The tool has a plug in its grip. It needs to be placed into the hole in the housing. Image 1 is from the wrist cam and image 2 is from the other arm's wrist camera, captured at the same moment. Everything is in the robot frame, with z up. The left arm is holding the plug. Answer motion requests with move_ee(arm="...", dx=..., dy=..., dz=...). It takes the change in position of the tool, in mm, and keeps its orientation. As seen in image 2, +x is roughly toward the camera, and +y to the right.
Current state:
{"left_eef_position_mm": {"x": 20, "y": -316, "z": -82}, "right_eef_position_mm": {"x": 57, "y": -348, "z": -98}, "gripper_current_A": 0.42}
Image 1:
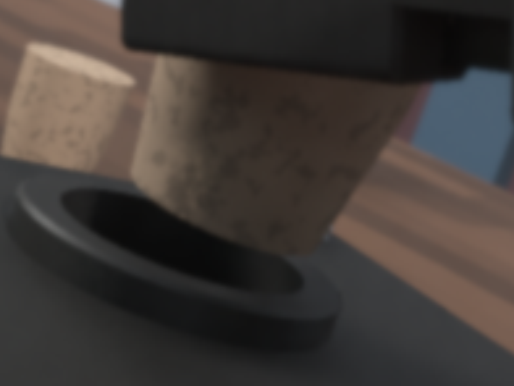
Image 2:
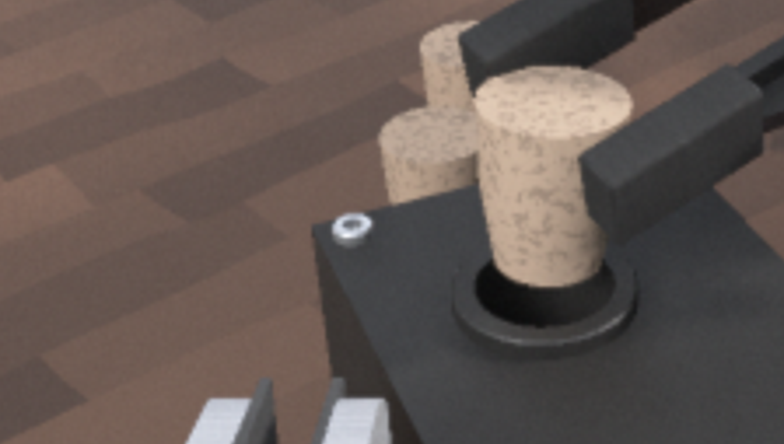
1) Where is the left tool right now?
{"x": 20, "y": -316, "z": -82}
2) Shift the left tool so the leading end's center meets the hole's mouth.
move_ee(arm="left", dx=2, dy=-1, dz=-3)
